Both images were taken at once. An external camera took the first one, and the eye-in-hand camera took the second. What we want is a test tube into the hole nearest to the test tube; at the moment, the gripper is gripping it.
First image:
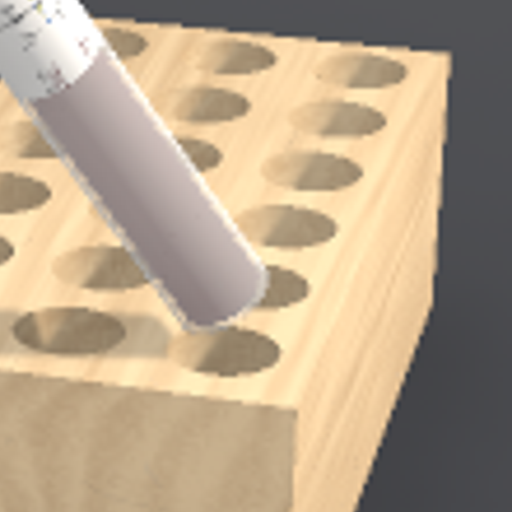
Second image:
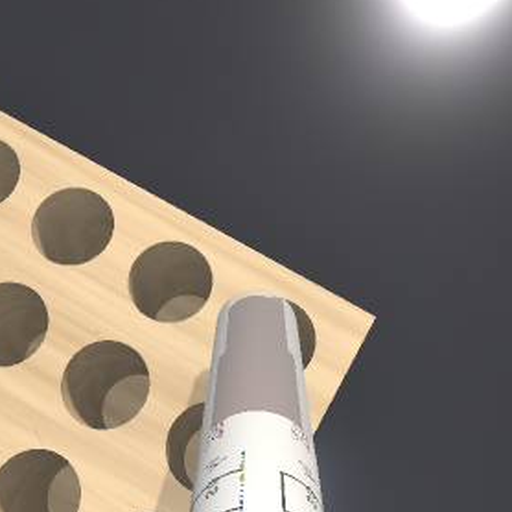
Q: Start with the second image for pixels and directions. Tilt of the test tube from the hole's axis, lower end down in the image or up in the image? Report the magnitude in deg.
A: Up, 34°
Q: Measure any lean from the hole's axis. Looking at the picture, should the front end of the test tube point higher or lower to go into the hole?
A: lower
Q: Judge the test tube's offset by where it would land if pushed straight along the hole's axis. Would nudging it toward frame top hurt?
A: Yes
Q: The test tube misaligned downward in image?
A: No
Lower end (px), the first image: (226, 301)
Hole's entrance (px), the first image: (223, 350)
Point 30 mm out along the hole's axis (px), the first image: (229, 205)
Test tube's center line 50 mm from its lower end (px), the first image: (89, 109)
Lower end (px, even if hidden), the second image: (256, 325)
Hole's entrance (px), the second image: (272, 339)
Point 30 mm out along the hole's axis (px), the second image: (277, 310)
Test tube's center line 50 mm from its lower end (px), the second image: (256, 429)
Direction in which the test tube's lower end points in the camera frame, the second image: [0.00, -0.26, 0.96]
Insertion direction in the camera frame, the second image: [-0.01, 0.32, 0.95]
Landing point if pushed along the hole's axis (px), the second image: (256, 332)
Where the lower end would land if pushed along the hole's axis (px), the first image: (224, 340)
